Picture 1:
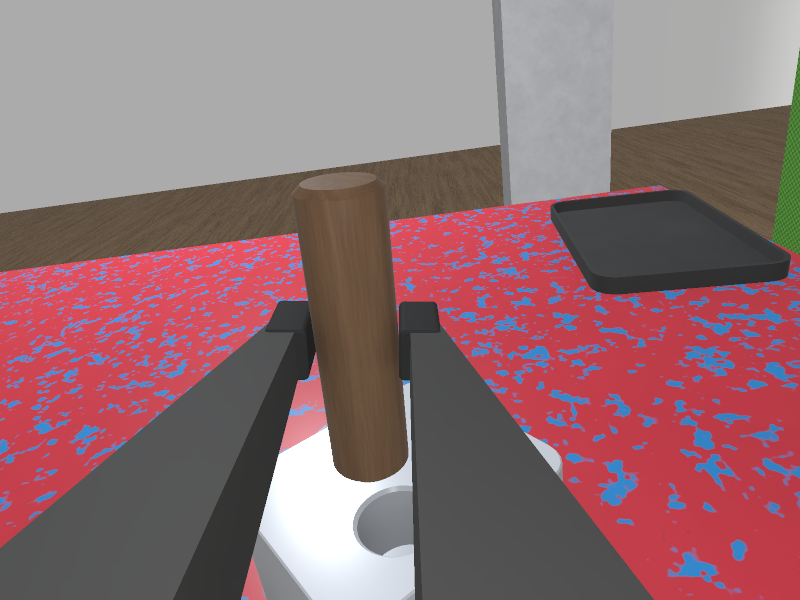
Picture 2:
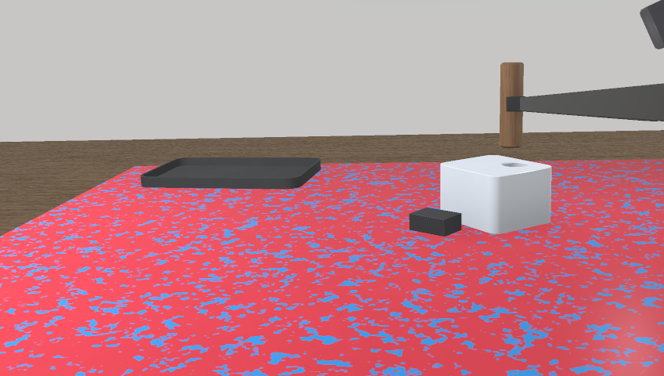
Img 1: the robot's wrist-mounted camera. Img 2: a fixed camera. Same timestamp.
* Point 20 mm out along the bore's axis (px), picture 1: (386, 452)
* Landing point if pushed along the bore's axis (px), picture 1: (380, 507)
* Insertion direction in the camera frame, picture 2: [0.04, 0.97, 0.22]
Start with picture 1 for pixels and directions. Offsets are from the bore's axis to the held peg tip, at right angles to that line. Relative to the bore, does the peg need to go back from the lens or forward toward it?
Forward toward the lens, 5 mm.
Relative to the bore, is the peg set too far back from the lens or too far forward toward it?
Too far back from the lens, 5 mm.
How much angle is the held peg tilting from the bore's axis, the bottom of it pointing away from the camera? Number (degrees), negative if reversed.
1
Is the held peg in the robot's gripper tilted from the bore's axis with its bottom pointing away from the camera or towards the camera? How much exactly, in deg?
Away, 1 degree
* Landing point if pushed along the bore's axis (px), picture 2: (510, 165)
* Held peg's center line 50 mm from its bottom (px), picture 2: (511, 83)
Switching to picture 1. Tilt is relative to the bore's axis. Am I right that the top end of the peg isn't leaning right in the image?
No
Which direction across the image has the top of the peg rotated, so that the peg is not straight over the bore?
Right
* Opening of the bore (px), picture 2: (515, 164)
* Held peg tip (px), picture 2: (510, 147)
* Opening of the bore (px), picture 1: (398, 518)
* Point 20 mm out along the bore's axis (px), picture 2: (515, 139)
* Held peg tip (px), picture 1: (371, 460)
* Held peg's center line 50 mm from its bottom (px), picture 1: (347, 262)
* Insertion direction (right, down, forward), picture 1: [0.13, 0.91, 0.40]
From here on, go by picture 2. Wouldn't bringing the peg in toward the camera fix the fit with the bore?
No
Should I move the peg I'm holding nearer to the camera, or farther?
I should move it farther.
